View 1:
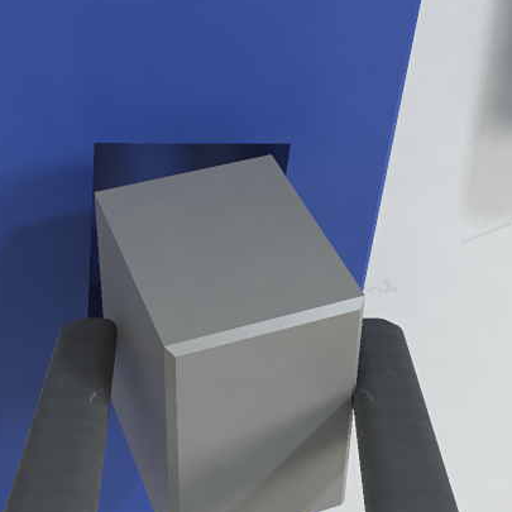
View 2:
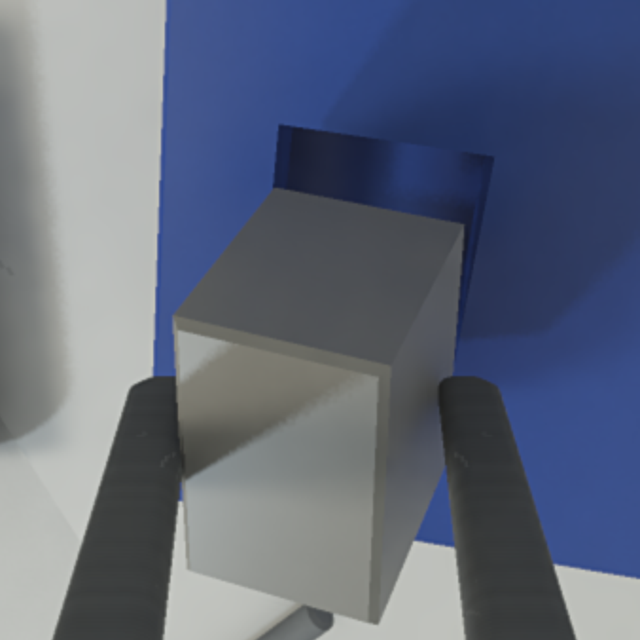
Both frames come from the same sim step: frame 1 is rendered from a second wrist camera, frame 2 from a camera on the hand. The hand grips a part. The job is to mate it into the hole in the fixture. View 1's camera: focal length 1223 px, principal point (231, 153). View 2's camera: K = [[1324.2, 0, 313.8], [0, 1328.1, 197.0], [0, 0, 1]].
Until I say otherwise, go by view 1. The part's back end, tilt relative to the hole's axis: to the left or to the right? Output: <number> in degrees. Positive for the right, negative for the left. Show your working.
Leading end at (184, 275)
20 mm back along its center line: (249, 405)
If it were straight, that would be at (205, 408)
The difference has a component of 44.1 px to the right
At about 10.34 px/mm, that's 44.1 / 10.34 = 4.3 mm
Its back end leans asin(4.3 / 20) = 12° that way, so its leading end points to the left
=> 12
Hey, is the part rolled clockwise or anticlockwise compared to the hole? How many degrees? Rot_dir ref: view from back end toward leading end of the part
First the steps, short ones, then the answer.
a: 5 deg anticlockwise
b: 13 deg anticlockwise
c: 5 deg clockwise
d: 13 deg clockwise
Across its leading end, its midline runs from (107, 293) to (258, 257)
Matched to the hole, that would run from (107, 287) to (258, 263)
So it's rolled about 5° anticlockwise
=> a
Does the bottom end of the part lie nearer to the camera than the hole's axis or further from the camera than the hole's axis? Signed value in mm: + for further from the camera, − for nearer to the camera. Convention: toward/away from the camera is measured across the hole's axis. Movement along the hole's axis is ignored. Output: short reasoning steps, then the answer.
View 1: leading end at (184, 275), hole at (183, 257)
View 2: leading end at (365, 326), hole at (367, 270)
Let g be the gap along the axis, d the offset away from view 1's camera, and s the offset to the right in view 1
s ≈ -0.2 mm
In view 1 it looks 1.9 mm out along the axis: 0.64 g + 0.77 d = 1.9
In view 2 it looks 5.6 mm out along the axis: 0.58 g - 0.79 d + 0.18 s = 5.6
Solving: g = 6.1 mm, d = -2.6 mm
=> -2.6
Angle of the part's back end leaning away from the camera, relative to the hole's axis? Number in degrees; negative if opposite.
3
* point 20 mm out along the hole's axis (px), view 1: (203, 381)
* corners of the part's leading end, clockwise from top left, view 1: (100, 192), (261, 157), (255, 345), (113, 382)
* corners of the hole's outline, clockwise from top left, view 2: (278, 124), (494, 156), (447, 401), (256, 370)
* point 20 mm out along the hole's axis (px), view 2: (345, 396)
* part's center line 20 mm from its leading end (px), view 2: (294, 450)
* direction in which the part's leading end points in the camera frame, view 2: [0.35, -0.47, 0.81]
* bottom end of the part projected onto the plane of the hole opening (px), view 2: (371, 290)
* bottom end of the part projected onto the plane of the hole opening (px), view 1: (178, 240)
